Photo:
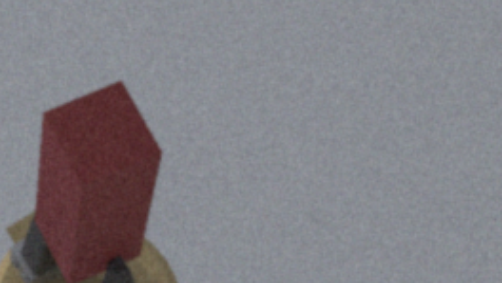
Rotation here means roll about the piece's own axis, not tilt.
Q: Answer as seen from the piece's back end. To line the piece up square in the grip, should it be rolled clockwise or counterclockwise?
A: clockwise
